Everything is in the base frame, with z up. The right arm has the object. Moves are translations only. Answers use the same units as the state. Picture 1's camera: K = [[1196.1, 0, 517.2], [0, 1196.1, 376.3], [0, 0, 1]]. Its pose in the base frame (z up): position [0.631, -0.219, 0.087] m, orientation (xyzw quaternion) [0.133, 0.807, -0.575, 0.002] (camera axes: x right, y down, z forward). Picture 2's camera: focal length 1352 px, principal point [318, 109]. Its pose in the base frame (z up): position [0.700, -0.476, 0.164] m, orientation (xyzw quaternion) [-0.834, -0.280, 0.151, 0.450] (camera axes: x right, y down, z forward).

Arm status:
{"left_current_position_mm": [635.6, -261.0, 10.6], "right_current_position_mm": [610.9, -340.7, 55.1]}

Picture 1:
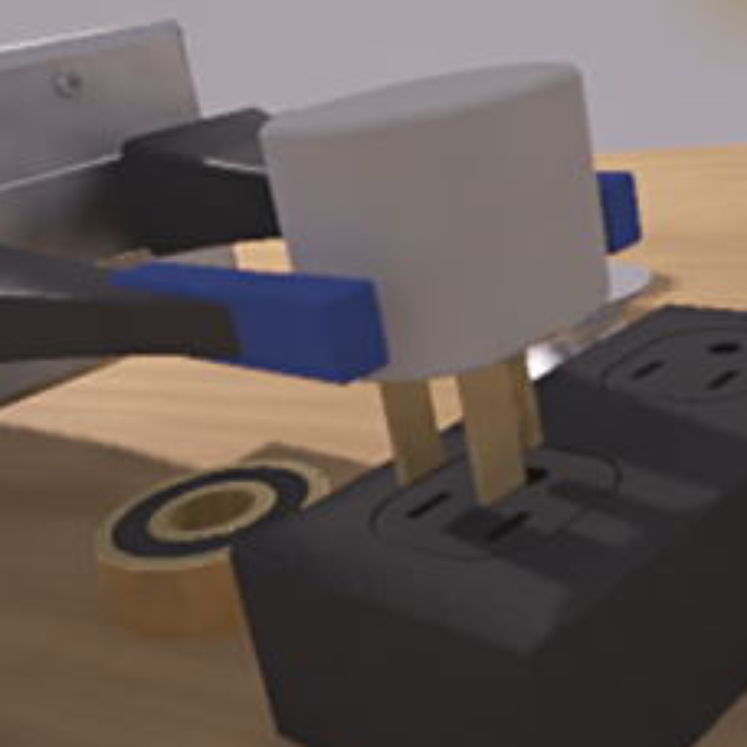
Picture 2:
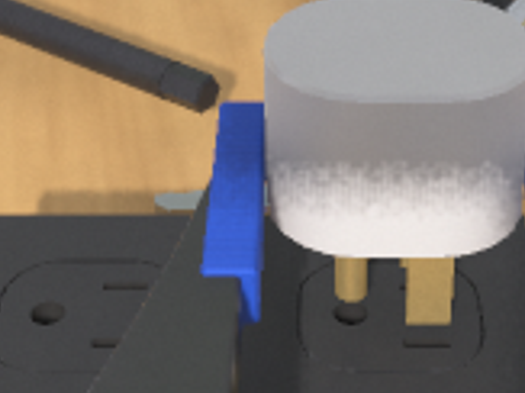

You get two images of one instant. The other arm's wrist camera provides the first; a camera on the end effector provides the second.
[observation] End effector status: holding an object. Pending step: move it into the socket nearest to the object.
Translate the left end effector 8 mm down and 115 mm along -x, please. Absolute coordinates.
[520.6, -261.0, 2.6]
